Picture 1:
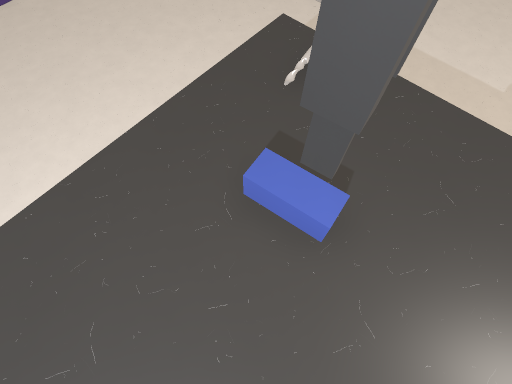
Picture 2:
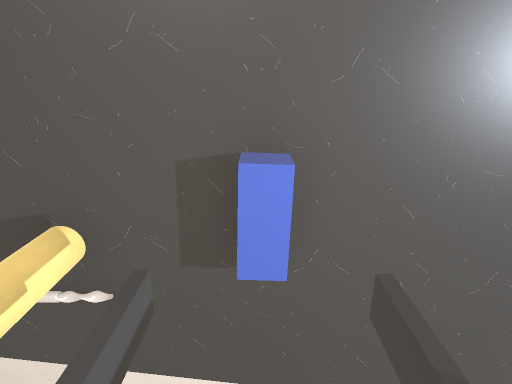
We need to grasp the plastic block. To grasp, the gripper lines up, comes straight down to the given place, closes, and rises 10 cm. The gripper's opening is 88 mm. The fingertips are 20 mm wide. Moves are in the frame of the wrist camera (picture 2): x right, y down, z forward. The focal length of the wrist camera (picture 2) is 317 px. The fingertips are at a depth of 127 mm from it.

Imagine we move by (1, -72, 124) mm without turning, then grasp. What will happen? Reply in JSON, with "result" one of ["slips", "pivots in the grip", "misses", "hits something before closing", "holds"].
{"result": "holds"}
